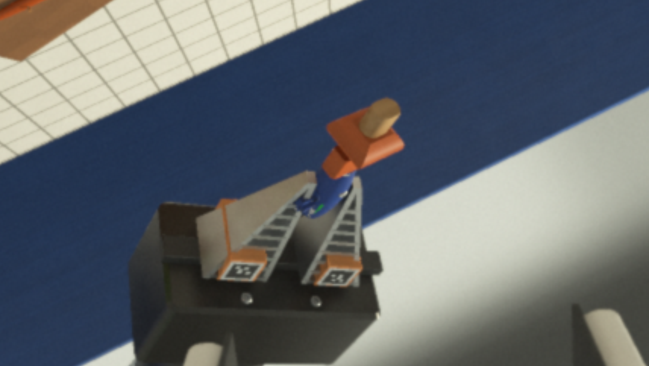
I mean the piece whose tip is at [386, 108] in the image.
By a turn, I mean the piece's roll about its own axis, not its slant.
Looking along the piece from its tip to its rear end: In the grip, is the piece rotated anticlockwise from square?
yes
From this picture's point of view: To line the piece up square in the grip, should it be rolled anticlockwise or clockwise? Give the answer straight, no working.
clockwise
